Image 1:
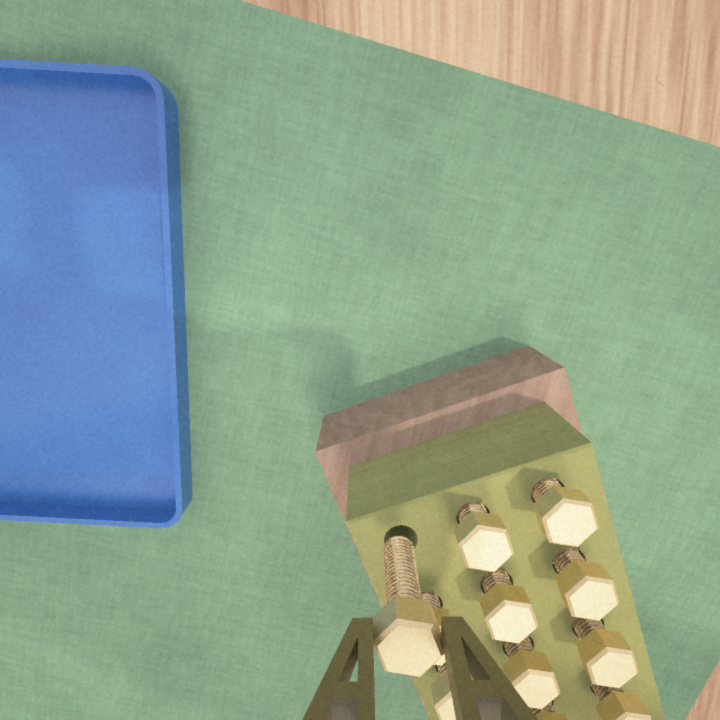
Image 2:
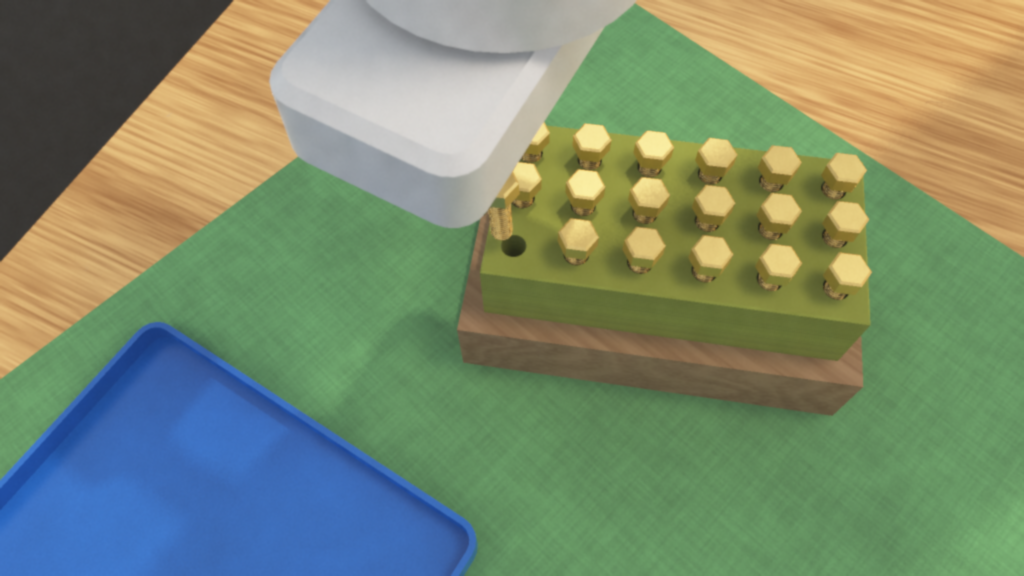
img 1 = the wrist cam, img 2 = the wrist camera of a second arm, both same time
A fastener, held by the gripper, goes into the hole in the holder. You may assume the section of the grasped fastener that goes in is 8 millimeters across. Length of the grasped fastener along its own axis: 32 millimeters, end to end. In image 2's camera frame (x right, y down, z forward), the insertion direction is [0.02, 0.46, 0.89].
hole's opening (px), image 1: (400, 540)
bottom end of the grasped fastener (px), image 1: (398, 548)
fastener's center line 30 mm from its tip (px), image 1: (408, 642)
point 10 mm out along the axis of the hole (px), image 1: (403, 563)
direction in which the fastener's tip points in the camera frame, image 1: [0.02, -0.22, 0.97]
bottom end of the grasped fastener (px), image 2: (501, 231)
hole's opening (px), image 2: (513, 245)
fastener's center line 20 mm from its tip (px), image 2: (498, 200)
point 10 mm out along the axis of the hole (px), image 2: (513, 231)
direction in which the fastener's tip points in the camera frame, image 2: [0.04, 0.46, 0.89]
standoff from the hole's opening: 9.1 mm
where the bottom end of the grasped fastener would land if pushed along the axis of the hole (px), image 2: (502, 244)
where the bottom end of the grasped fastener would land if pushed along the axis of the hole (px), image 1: (396, 527)
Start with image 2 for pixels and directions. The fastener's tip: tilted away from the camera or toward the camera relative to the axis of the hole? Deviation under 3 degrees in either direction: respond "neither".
neither
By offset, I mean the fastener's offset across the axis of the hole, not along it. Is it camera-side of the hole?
No.
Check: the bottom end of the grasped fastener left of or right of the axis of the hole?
left
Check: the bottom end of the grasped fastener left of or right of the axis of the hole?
left
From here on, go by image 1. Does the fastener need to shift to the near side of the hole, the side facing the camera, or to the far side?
far
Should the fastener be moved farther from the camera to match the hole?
Yes
